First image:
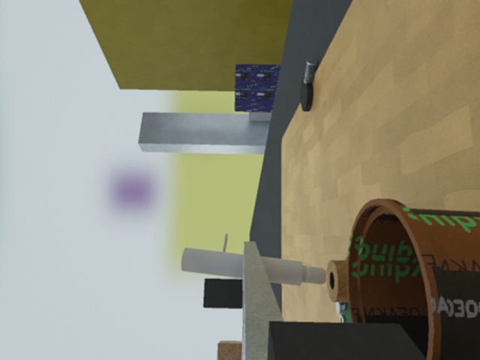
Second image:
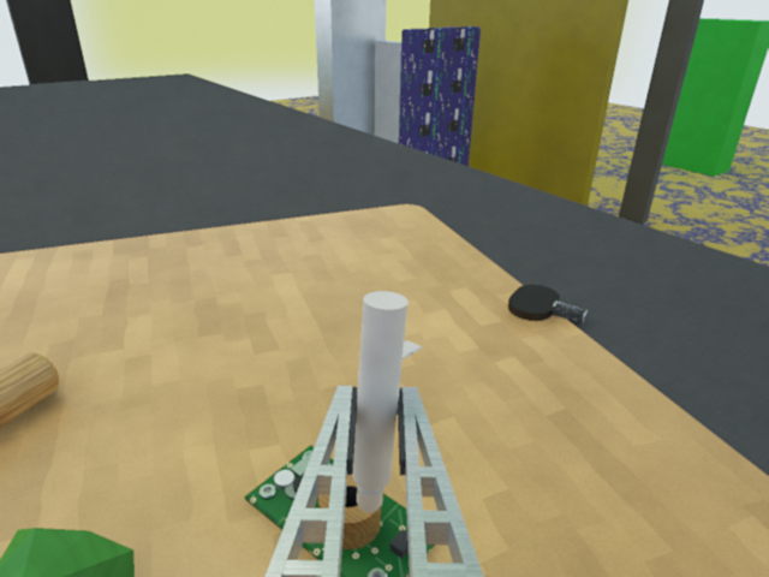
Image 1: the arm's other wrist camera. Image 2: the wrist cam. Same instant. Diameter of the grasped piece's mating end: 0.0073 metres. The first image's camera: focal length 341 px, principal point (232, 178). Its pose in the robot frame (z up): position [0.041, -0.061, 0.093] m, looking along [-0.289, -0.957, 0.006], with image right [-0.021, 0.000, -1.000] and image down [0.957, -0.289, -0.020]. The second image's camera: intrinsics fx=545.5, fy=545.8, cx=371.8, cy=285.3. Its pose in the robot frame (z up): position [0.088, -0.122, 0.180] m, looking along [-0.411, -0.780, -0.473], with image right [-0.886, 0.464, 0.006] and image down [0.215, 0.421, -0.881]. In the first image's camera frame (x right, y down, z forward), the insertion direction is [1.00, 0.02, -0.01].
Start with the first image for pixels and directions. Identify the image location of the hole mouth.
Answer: (331, 280)
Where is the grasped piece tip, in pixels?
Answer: (325, 276)
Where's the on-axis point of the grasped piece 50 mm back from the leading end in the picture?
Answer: (213, 262)
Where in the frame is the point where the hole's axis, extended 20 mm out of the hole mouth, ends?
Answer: (288, 279)
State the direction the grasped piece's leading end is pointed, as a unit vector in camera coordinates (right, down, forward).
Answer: [0.99, 0.10, -0.10]
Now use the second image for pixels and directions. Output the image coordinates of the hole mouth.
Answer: (349, 496)
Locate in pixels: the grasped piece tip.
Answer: (369, 505)
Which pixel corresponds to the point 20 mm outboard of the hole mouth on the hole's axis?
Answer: (348, 447)
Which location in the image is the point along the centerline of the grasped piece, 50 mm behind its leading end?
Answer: (381, 350)
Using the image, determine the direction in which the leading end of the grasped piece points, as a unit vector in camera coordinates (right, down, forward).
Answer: [-0.06, 0.92, 0.38]
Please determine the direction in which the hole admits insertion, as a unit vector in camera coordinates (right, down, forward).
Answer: [-0.01, 0.88, 0.47]
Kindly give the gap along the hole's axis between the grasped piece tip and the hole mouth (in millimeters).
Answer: 5.6 mm
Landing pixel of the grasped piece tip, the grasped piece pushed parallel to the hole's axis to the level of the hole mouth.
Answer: (369, 518)
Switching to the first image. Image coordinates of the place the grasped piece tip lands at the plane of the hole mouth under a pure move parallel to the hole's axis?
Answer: (337, 276)
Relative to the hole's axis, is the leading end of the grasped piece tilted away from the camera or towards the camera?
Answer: towards
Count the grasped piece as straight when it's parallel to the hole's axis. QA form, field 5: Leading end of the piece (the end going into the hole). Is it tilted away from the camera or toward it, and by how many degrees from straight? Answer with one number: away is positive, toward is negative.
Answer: -4°
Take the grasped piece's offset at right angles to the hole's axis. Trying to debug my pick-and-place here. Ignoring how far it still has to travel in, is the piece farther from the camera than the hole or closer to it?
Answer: Closer
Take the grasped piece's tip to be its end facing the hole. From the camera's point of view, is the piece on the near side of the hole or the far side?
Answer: The near side.
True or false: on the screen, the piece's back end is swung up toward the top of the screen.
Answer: True
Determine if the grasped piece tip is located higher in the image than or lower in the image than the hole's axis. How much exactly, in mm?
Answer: higher, 1.7 mm
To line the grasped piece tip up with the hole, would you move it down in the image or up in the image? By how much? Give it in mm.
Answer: down, 1.7 mm
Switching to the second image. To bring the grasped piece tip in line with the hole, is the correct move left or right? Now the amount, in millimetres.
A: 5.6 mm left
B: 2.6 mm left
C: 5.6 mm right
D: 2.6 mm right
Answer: A
